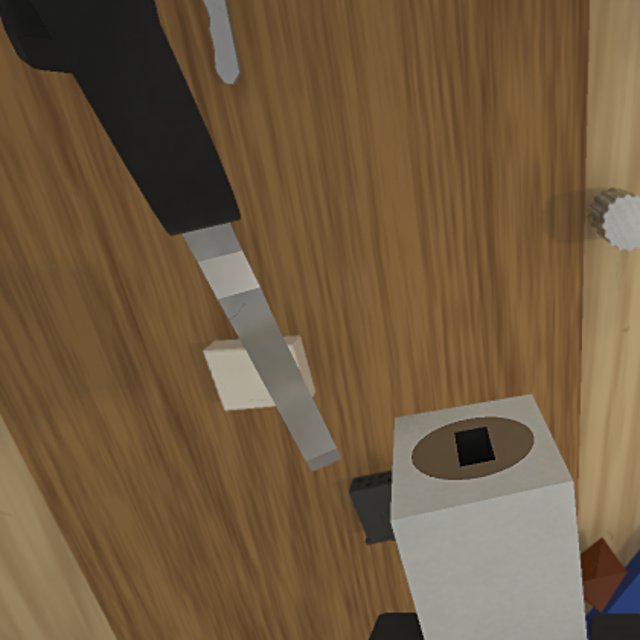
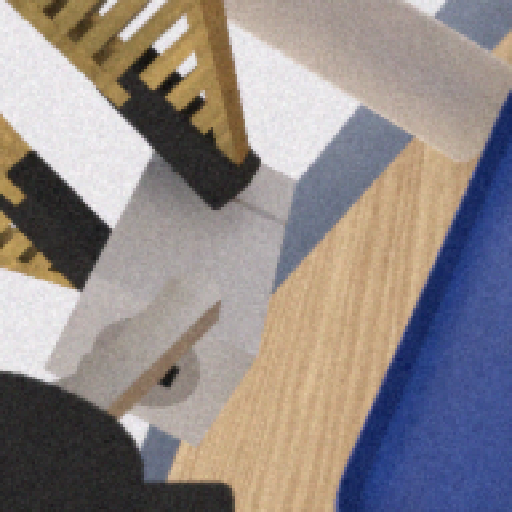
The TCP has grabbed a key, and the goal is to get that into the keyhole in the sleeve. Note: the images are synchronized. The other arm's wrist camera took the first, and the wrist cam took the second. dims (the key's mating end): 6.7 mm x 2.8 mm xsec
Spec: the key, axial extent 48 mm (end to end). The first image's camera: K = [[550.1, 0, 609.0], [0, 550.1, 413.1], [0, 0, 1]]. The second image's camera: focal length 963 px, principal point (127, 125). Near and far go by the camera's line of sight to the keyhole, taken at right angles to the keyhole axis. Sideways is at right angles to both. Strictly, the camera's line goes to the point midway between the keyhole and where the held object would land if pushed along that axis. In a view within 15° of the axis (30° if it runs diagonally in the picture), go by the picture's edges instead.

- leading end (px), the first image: (323, 458)
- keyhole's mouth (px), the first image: (474, 445)
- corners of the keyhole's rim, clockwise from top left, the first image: (454, 432), (486, 426), (495, 460), (459, 467)
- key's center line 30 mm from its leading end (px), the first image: (159, 136)
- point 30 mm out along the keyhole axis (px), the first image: (415, 124)
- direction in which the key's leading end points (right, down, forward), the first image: [-0.03, 0.71, 0.70]
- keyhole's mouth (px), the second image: (145, 363)
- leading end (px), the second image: (203, 285)
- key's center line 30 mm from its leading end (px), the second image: (36, 438)
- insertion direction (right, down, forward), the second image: [0.26, -0.44, 0.86]
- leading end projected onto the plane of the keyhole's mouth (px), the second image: (205, 278)
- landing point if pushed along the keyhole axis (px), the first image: (326, 469)
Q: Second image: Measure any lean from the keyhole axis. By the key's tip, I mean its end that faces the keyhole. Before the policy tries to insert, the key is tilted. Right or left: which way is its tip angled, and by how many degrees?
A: Right, 16.9 degrees
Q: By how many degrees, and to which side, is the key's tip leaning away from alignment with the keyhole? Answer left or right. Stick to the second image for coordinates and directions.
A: 16.9 degrees, right
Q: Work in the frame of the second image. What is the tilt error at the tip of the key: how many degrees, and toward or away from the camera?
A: 3.9° away from the camera
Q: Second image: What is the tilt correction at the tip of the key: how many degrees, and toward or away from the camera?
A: 3.9° toward the camera
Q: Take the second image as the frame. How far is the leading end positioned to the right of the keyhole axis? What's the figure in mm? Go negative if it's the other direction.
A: 3.1
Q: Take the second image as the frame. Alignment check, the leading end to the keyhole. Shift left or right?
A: left
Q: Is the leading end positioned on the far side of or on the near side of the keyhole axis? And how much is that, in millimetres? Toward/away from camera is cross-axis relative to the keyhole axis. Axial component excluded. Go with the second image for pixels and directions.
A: near side, 14.2 mm
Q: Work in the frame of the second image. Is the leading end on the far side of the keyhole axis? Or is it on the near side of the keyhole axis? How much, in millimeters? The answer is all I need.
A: near side, 14.2 mm
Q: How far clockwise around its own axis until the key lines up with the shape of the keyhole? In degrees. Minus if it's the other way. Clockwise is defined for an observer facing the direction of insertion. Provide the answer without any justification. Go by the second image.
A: 19.4
